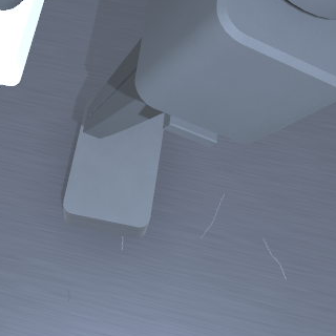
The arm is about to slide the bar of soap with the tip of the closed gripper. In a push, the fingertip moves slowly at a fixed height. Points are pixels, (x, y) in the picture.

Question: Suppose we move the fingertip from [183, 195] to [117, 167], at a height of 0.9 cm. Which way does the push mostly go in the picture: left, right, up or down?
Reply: left

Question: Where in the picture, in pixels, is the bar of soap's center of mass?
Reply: [115, 165]

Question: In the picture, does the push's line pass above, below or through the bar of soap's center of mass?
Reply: Through it

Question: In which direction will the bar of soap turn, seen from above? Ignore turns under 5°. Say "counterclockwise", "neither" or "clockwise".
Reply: neither
